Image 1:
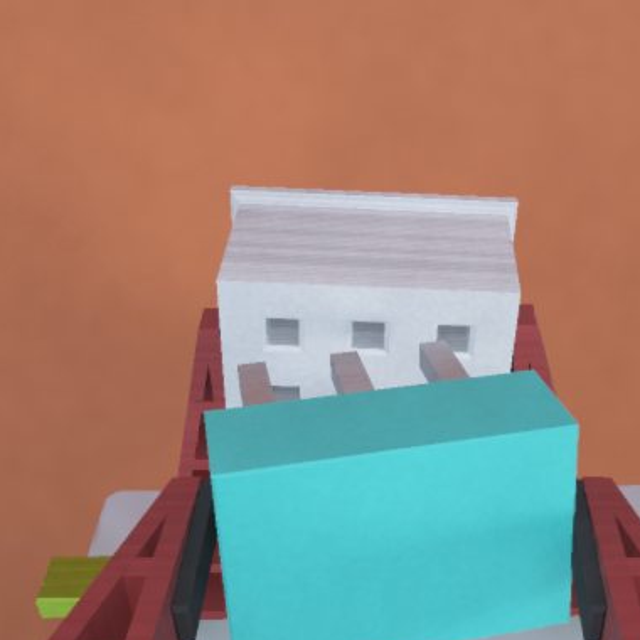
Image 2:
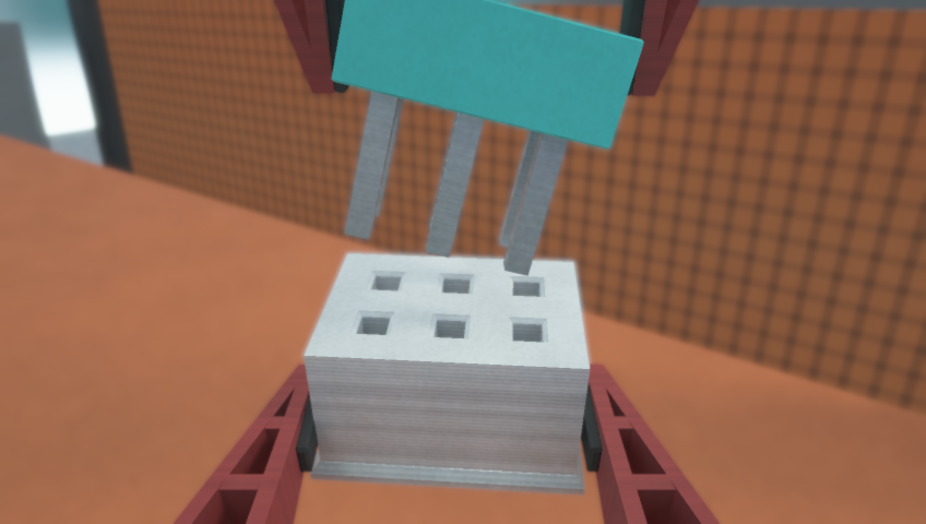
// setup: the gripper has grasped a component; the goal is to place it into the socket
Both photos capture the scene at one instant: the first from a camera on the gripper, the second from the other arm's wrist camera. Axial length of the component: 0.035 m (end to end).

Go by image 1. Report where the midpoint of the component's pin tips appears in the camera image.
(346, 405)
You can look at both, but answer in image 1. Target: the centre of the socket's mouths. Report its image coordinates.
(366, 372)
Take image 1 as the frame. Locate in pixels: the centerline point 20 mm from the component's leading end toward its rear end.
(376, 481)
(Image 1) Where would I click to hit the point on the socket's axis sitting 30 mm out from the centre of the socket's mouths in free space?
(357, 524)
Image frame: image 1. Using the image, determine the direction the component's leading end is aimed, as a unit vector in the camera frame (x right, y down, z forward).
[-0.23, -0.38, 0.90]
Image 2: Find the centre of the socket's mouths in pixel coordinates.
(453, 303)
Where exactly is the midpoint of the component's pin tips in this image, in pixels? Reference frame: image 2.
(438, 239)
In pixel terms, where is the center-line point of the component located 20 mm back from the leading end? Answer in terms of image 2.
(469, 113)
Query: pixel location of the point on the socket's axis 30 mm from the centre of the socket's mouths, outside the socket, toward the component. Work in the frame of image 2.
(452, 126)
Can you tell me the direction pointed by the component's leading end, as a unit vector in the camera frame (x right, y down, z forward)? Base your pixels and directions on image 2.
[-0.24, 0.92, 0.32]
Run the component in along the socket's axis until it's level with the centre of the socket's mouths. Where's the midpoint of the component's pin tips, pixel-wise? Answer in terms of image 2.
(439, 294)
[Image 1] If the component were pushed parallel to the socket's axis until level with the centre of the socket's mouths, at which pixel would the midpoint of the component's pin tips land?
(350, 358)
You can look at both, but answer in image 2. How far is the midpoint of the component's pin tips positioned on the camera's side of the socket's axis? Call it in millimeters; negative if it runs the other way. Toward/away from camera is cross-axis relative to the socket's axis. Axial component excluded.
-3
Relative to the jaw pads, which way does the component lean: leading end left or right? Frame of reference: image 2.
left
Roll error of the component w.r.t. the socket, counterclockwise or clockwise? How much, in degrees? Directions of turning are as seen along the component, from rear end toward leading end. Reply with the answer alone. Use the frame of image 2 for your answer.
2.8° counterclockwise
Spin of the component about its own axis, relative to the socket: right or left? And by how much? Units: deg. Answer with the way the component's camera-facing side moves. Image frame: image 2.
2.8° right
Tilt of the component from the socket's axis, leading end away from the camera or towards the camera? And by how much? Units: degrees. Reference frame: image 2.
11.8° towards
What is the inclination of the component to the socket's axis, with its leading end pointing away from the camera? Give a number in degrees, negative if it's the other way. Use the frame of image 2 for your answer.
-11.8
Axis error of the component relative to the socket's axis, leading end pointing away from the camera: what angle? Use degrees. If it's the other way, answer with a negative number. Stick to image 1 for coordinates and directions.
13.5
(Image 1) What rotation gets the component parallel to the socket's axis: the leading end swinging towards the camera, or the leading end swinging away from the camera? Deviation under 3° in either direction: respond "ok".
towards
